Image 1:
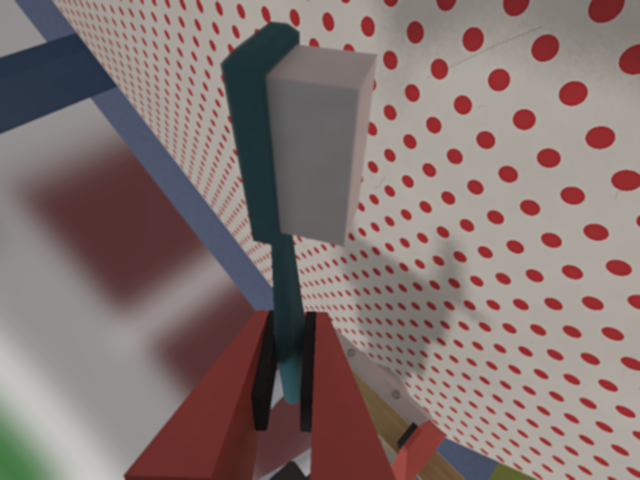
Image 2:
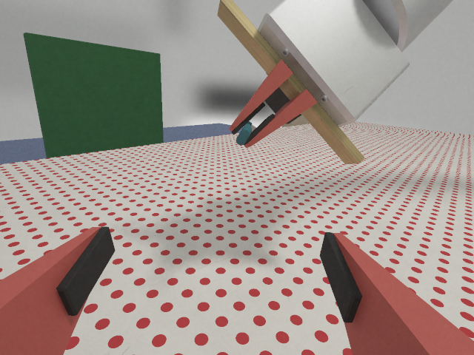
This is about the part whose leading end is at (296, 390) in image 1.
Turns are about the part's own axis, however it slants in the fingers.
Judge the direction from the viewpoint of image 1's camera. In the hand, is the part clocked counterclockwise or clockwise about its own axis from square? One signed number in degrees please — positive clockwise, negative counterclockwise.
+15
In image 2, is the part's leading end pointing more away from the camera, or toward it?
Toward
